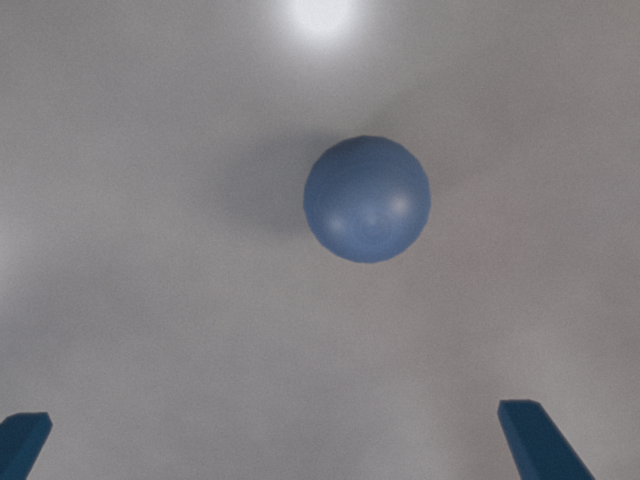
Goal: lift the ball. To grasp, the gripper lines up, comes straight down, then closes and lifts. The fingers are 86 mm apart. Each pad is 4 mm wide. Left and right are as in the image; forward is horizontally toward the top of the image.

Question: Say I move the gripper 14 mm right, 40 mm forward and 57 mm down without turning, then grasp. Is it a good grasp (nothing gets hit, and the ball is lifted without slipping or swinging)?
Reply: No

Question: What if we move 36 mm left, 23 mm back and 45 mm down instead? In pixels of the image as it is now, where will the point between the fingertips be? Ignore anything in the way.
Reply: (169, 344)

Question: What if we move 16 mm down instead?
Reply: (279, 352)
